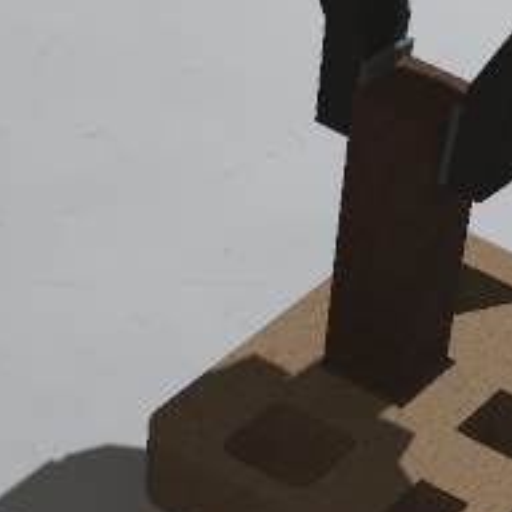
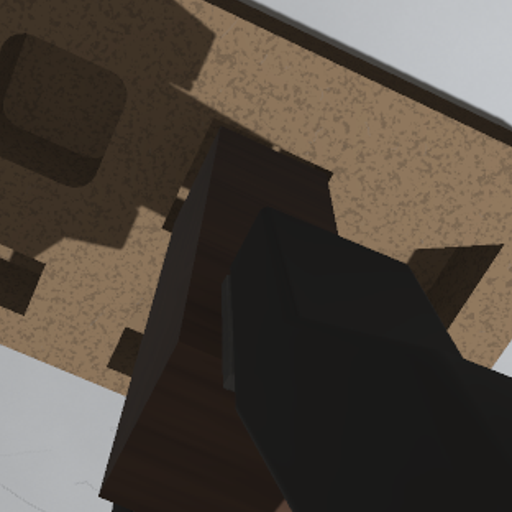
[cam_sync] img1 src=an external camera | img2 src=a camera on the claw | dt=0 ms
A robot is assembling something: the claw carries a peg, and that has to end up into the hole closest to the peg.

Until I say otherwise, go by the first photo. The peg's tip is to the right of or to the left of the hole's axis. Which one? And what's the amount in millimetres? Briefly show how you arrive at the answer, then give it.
Leading end at (385, 360), hole at (387, 363)
Gap along the axis ≈ 0.3 mm
Pushed straight in, it lands at (384, 361)
Its miss has a component of 2.3 px left
Scale that way ≈ 3.97 px/mm
Offset = 2.3 / 3.97 = 0.6 mm
Final answer: left, 0.6 mm

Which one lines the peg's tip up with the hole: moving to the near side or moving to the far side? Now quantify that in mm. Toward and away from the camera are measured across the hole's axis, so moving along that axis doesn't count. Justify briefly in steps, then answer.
The first photo: leading end at (385, 360), hole at (387, 363)
The second photo: leading end at (249, 198), hole at (245, 201)
Let g be the gap along the axis, d the offset away from the first photo's camera, and s the offset to the right in the first photo
s ≈ -0.6 mm
In the first photo it looks 0.6 mm out along the axis: 0.8 g + 0.6 d = 0.6
In the second photo it looks 0.6 mm across the axis (right is positive): 0.99 d + 0.12 s = 0.6
Solving: g = 0.2 mm, d = 0.7 mm
Final answer: near side, 0.7 mm

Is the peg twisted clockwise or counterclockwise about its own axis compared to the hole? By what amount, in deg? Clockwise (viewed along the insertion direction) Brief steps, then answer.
Across its leading end, its midline runs from (348, 342) to (422, 379)
Matched to the hole, that would run from (348, 342) to (422, 379)
So it's rolled about 0°
Final answer: 0°

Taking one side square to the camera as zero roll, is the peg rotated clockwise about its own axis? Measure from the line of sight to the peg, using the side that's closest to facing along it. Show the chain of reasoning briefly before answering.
Across its leading end, its midline runs from (348, 342) to (422, 379)
Square to the camera, that would run from (340, 354) to (429, 367)
So it's rolled about 29° clockwise
Final answer: yes

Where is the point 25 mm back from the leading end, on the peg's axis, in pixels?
(396, 279)

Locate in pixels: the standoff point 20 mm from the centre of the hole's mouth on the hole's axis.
(395, 298)

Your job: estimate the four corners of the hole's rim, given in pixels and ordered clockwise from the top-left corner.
(315, 366), (373, 319), (457, 361), (401, 409)

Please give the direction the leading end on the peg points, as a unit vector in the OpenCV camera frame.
[-0.11, 0.68, 0.72]

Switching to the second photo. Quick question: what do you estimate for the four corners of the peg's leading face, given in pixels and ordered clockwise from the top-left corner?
(221, 125), (326, 173), (275, 267), (174, 222)

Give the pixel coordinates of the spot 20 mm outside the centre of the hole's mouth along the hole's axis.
(243, 243)

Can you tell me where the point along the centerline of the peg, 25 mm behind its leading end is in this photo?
(245, 253)

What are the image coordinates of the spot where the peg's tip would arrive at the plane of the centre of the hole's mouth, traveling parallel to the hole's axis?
(249, 198)
